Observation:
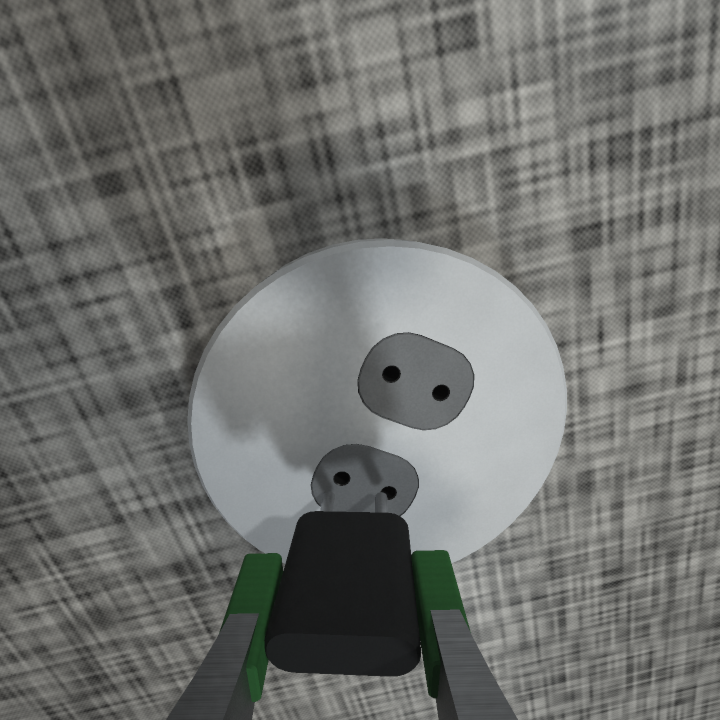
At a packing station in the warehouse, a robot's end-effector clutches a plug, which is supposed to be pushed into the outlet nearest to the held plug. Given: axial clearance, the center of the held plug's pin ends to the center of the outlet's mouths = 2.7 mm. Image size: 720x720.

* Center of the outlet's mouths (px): (365, 486)
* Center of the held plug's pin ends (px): (355, 495)
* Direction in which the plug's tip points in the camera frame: [0.05, -0.32, 0.95]
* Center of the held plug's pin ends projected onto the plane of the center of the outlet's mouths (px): (354, 491)
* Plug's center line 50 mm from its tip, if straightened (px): (368, 631)
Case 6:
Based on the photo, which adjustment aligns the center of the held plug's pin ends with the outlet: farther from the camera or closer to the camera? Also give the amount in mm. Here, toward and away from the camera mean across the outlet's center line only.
Closer, 1.6 mm
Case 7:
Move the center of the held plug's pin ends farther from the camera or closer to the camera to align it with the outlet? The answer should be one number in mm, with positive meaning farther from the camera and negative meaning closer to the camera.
-1.6
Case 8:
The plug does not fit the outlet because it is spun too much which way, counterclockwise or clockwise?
counterclockwise
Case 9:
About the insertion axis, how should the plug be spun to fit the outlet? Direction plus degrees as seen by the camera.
CW 24°
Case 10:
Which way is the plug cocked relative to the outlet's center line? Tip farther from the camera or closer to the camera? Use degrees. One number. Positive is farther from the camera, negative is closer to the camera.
1
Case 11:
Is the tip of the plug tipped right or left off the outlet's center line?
Right
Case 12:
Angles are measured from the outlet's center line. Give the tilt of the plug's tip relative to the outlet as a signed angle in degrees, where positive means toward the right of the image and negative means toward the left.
+7°
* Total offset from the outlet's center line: 4.5 mm
